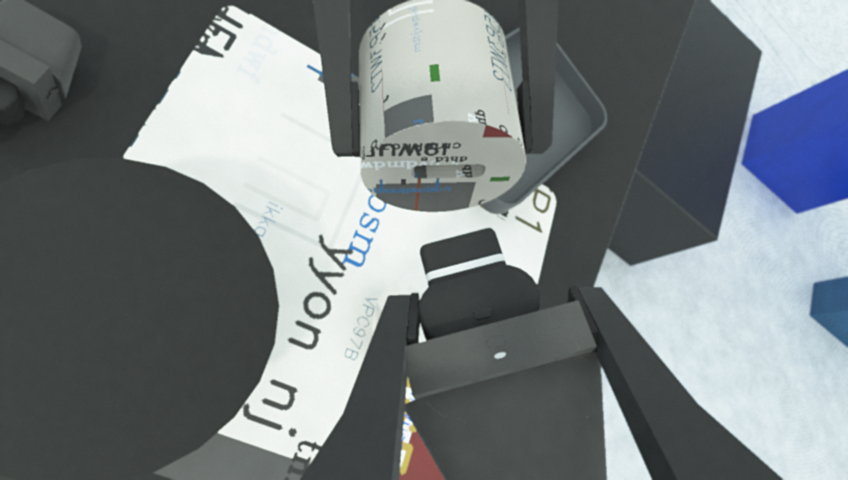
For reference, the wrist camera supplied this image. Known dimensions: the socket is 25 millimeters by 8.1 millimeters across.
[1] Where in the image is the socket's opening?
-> (448, 171)
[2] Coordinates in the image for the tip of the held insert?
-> (456, 240)
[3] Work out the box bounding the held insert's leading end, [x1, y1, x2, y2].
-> [419, 226, 492, 254]
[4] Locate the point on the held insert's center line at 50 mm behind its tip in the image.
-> (505, 400)
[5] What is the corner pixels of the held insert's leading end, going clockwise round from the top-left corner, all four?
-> (419, 245), (492, 226), (492, 236), (421, 254)
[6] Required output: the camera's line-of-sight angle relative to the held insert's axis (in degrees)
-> 66.5°
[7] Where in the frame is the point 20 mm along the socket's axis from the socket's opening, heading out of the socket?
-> (453, 223)
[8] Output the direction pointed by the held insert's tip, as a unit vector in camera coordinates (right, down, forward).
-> [-0.24, -0.88, 0.42]
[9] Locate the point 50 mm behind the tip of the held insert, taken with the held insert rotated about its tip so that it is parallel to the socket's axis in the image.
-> (473, 405)
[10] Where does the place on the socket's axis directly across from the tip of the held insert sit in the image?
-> (455, 243)
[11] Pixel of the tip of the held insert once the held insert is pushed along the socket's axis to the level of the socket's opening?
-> (449, 167)
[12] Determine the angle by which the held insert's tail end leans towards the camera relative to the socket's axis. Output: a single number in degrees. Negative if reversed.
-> -1.2
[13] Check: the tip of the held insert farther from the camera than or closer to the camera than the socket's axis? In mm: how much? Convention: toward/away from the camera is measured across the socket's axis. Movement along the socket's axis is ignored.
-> closer, 2.1 mm
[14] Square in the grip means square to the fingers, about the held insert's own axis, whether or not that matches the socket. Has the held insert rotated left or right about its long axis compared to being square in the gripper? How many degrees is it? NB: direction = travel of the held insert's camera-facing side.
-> left, 0.9°
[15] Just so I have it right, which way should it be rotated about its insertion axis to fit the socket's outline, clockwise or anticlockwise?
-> Clockwise
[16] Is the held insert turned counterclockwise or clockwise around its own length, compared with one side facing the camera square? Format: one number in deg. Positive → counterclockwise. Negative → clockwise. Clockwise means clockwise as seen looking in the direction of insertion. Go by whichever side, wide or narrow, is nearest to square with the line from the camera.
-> -5.7
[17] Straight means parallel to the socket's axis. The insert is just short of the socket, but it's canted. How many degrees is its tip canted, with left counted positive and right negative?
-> +10.3°
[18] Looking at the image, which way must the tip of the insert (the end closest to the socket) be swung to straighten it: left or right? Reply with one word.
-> right
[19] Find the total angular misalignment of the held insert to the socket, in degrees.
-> 10.4°
